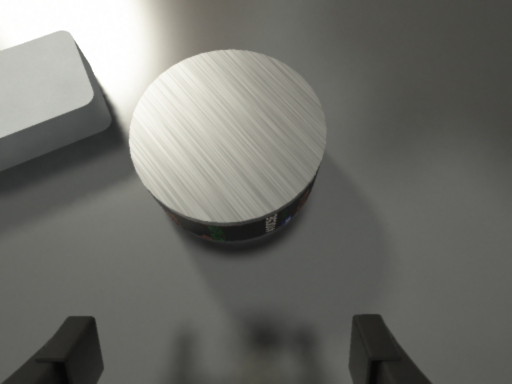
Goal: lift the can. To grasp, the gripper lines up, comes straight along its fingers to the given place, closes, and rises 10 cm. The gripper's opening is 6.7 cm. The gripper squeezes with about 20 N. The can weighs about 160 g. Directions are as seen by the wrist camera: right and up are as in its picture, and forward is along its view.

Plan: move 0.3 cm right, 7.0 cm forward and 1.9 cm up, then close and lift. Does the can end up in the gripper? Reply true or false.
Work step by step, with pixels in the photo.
Open fingertips: (169, 240) and (317, 239)
Their height above the table: 1.0 cm
Way in: clear.
The fingers overlap it by 0.8 cm from their tips.
They only catch its edge, so the first finger pushes it aside.
Answer: false
